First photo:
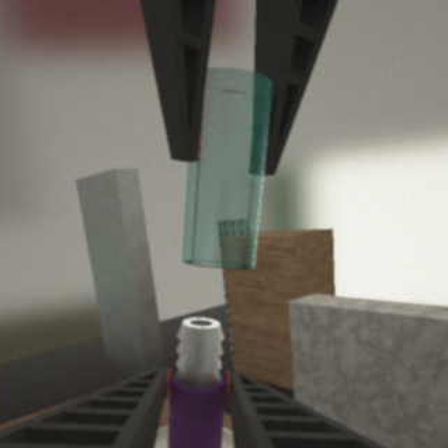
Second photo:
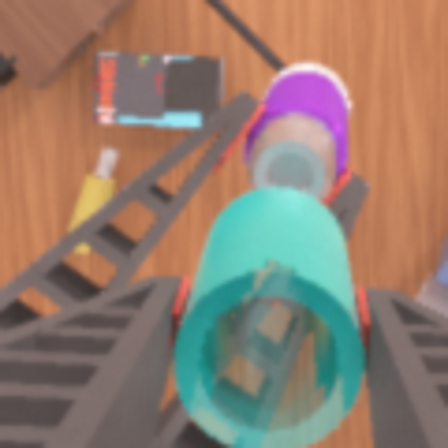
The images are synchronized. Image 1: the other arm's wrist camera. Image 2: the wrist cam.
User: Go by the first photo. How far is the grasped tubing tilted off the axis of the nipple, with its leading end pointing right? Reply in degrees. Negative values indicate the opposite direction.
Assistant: -1

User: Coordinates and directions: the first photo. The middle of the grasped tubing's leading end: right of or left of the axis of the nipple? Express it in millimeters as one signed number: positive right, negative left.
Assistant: 4

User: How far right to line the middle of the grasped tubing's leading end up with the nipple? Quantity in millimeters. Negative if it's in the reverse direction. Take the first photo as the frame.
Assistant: -4

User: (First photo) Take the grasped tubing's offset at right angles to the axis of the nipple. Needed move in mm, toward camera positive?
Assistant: -7 mm

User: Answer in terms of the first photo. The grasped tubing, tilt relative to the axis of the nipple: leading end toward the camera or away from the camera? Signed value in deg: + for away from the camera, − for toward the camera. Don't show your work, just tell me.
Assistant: -3

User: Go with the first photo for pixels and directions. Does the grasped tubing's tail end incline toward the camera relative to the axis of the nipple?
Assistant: No
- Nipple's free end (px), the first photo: [201, 322]
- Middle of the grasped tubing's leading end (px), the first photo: [218, 264]
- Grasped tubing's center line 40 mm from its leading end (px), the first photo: [230, 112]
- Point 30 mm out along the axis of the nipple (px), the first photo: [206, 224]
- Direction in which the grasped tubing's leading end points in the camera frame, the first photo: [-0.09, 0.97, 0.25]
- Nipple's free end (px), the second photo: [289, 175]
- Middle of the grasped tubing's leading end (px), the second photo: [275, 255]
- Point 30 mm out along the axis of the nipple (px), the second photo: [279, 220]
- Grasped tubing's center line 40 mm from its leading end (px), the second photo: [270, 342]
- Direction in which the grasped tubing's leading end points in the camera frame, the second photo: [-0.03, -0.19, 0.98]
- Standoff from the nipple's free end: 20 mm
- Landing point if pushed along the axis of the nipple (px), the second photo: [283, 223]
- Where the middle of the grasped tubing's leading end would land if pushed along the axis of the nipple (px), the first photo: [214, 329]
